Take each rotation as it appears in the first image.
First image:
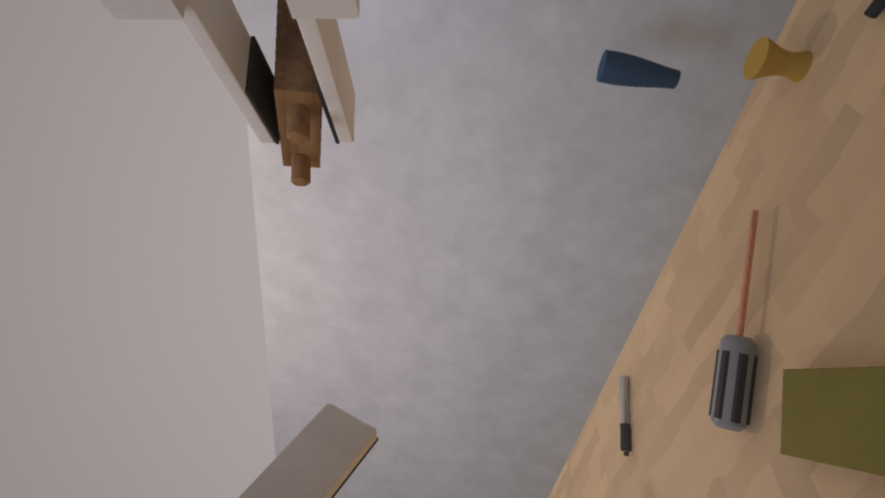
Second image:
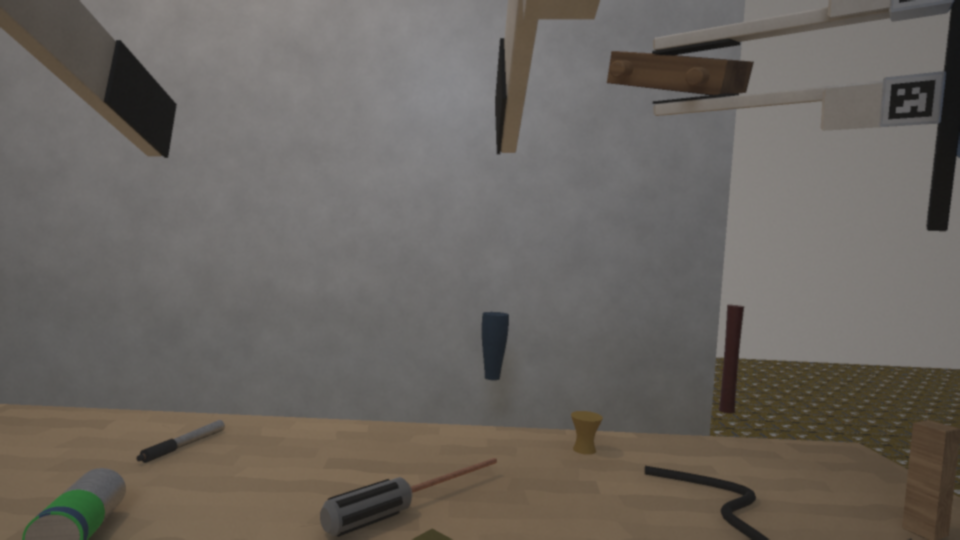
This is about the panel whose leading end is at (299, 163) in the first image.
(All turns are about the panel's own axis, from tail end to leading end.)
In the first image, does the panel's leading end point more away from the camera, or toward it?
toward

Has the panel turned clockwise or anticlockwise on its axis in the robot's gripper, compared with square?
clockwise
